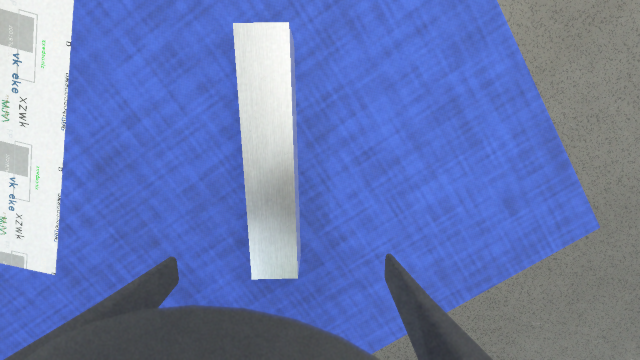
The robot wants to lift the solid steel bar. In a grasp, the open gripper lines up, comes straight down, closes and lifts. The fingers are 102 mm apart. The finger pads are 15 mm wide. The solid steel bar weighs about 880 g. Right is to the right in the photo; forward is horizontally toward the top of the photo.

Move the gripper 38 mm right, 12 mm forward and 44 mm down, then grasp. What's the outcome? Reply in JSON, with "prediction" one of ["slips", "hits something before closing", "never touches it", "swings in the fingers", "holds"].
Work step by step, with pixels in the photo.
Open fingertips: [270, 216] and [424, 214]
Their height above the table: 9 mm
Way in: a finger hits the solid steel bar at [262, 217].
Answer: {"prediction": "hits something before closing"}

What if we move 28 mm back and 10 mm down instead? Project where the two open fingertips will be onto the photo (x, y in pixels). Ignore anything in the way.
[193, 307] and [377, 304]

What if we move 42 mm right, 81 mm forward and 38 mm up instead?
[222, 77] and [579, 75]

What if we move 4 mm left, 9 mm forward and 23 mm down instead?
[192, 232] and [368, 230]

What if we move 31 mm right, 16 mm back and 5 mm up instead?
[240, 303] and [449, 300]
